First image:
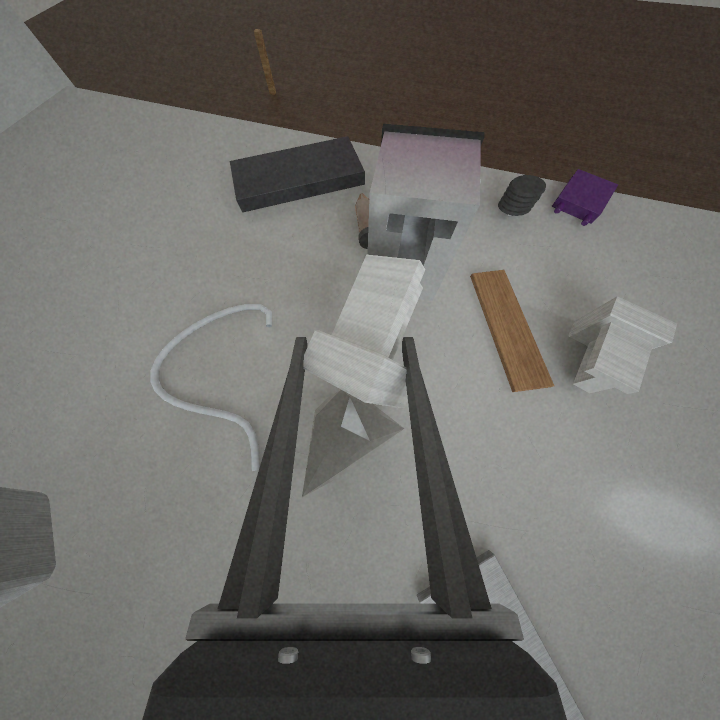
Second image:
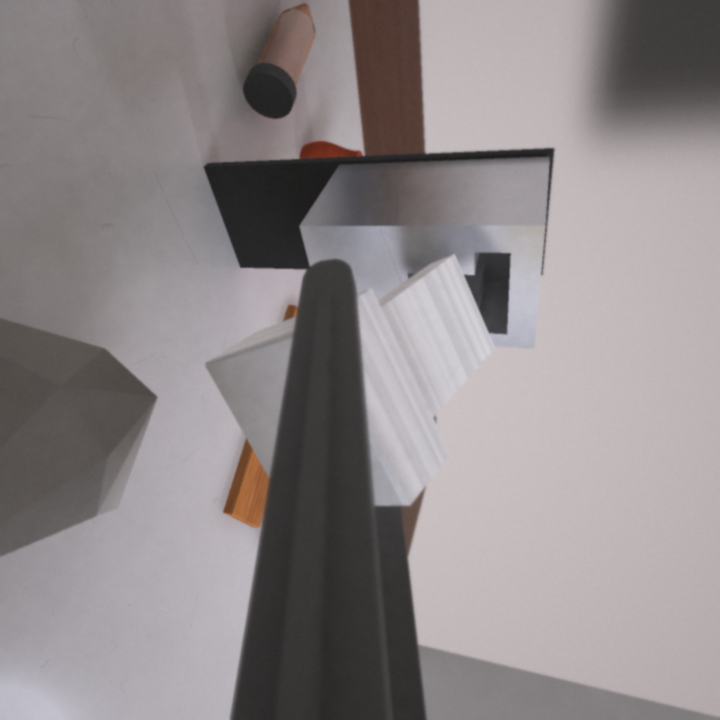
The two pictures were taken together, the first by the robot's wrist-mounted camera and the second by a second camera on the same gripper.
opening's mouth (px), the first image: (415, 243)
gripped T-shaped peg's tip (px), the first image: (402, 272)
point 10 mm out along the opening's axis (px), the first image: (413, 256)
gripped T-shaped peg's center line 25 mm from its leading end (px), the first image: (386, 311)
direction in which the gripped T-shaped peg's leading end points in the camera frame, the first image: [0.39, -0.92, 0.04]
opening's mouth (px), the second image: (457, 294)
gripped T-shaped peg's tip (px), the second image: (433, 314)
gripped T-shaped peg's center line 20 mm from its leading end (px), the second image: (404, 339)
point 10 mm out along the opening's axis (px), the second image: (453, 311)
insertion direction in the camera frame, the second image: [0.27, -0.69, 0.67]
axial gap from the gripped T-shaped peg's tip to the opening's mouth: 18 mm
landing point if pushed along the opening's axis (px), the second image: (441, 283)
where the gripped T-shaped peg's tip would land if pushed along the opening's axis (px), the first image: (406, 249)
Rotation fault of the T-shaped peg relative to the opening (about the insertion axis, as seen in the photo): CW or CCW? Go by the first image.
CCW
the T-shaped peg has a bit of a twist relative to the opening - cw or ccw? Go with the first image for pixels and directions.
ccw
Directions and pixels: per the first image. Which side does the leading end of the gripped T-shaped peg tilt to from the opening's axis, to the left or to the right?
right
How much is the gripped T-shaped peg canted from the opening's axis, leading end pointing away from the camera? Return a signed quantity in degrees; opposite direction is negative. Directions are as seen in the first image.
-16
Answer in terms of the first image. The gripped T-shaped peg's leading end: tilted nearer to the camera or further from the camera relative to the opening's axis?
nearer
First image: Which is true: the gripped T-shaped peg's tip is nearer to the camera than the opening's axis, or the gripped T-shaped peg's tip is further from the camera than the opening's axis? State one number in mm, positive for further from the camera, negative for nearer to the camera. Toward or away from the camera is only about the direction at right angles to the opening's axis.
5
